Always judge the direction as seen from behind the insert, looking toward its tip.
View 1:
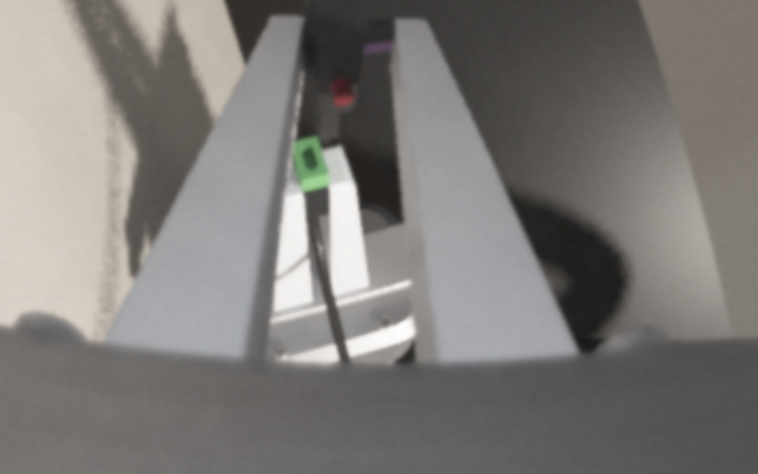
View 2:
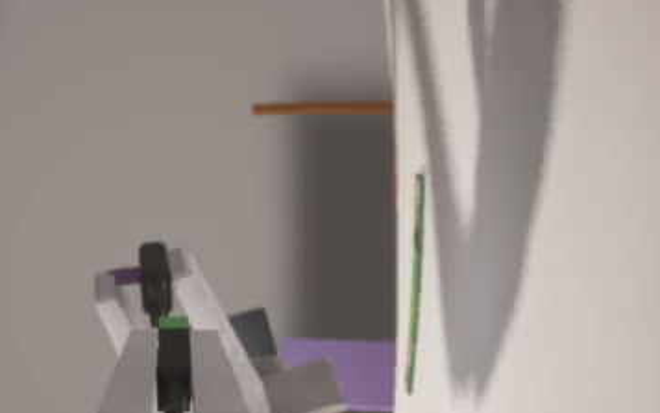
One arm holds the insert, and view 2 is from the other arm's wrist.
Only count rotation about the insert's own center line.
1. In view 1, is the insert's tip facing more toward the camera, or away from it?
Away
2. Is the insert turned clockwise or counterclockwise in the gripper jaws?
Counterclockwise
